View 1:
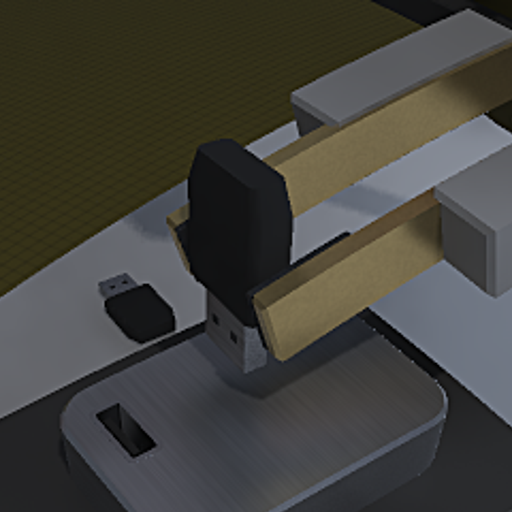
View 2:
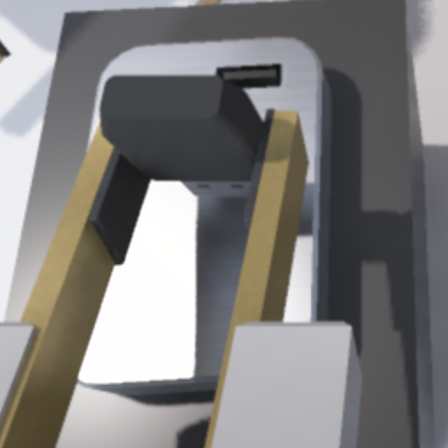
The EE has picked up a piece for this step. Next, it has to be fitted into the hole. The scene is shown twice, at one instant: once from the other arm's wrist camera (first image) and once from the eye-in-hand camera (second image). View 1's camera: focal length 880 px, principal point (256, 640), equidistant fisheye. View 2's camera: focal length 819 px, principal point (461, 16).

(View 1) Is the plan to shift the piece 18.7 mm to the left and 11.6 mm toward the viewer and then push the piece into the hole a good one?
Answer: Not yet. Roll the piece 3° anticlockwise, as seen from its rear end. Then make that move, and push it straight in.
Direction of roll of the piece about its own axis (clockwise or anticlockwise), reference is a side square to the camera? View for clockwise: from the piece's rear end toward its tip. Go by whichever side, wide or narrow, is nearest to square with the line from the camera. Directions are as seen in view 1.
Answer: anticlockwise
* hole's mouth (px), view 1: (125, 430)
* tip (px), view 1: (235, 349)
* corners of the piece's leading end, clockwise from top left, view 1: (205, 334), (228, 325), (267, 365), (244, 374)
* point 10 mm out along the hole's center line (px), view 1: (120, 386)
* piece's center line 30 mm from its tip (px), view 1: (239, 197)
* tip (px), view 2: (231, 183)
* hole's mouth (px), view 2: (248, 77)
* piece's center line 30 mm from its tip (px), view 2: (175, 114)
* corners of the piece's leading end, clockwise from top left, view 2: (197, 170), (269, 170), (266, 196), (192, 196)
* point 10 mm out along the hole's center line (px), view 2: (235, 52)
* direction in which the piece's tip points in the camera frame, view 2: [0.00, 0.48, 0.88]
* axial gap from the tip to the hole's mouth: 6.1 mm
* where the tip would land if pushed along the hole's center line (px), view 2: (240, 194)
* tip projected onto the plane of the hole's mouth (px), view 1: (235, 375)
